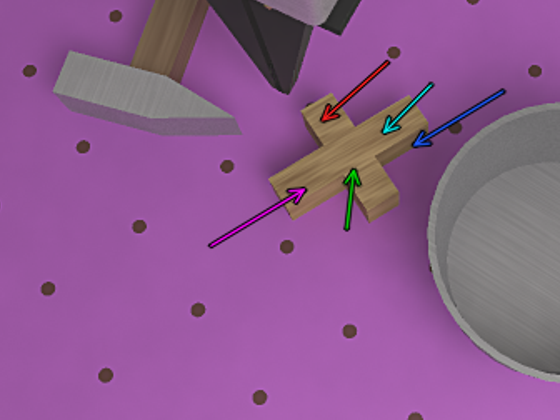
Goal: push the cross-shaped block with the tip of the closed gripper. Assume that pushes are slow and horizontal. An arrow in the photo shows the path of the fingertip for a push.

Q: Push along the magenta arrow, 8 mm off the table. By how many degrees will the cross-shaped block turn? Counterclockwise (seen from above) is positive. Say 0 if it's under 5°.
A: 0
